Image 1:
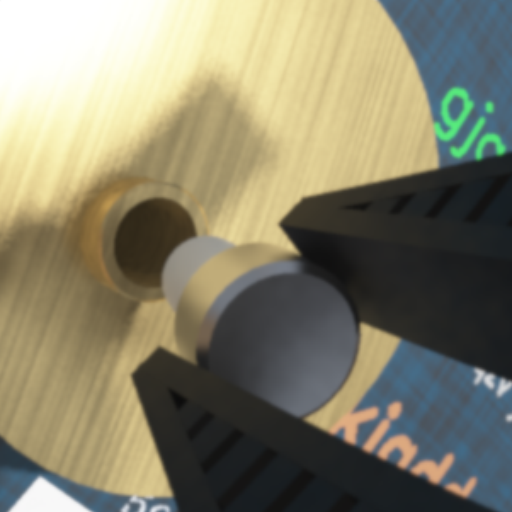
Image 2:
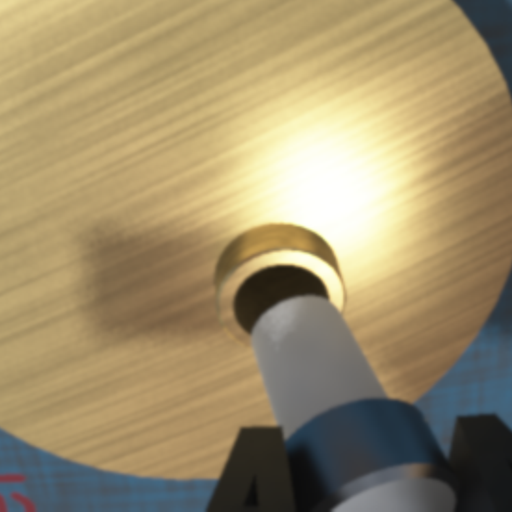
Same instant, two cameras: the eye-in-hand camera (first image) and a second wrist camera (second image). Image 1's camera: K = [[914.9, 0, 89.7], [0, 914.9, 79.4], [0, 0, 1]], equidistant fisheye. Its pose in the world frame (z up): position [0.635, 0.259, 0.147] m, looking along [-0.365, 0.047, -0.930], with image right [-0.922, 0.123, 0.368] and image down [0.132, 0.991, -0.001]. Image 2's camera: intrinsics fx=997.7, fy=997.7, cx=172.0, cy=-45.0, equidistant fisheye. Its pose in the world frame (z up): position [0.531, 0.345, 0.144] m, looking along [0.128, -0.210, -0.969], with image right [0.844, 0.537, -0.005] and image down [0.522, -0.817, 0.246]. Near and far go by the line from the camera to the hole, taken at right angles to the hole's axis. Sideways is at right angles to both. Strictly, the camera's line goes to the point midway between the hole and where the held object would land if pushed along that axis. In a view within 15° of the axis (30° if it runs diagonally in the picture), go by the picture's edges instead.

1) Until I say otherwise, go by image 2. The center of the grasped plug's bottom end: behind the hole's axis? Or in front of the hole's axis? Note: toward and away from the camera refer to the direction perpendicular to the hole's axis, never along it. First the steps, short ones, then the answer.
Image 2: leading end at [296, 331], hole at [281, 303]
Image 1: leading end at [205, 278], hole at [156, 243]
Let g be the gap along the axis, d the offset away from image 2's camera, and s the offset to the right in image 2
s ≈ 1.3 mm
In image 2 it looks 3.7 mm out along the axis: 0.57 g + 0.82 d - 0.01 s = 3.7
In image 1 it looks 7.6 mm out along the axis: 0.46 g - 0.85 d - 0.26 s = 7.6
Solving: g = 11.2 mm, d = -3.3 mm
Final answer: In front

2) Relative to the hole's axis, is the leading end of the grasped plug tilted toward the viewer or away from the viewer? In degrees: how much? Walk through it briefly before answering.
If it were straight, the grasped plug would be seen about 36° from end-on
It's seen about 47° from end-on
Its rear end leans 47 - 36 = 11° away from the viewer, so its leading end points toward the viewer
Final answer: 11° toward

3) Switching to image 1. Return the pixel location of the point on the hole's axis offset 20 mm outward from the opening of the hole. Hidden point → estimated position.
[227, 269]

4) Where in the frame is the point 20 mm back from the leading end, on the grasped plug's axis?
[251, 320]

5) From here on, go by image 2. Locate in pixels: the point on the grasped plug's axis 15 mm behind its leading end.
[335, 419]

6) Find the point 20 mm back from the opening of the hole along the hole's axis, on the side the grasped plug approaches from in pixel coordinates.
[296, 398]

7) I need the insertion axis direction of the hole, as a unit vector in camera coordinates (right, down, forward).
[0.01, -0.25, 0.97]

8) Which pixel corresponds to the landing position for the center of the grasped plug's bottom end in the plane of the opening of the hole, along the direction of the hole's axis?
[288, 282]

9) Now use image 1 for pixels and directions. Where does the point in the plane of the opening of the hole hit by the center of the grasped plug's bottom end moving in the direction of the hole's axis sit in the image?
[167, 263]

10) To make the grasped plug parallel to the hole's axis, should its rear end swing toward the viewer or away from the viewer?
Away
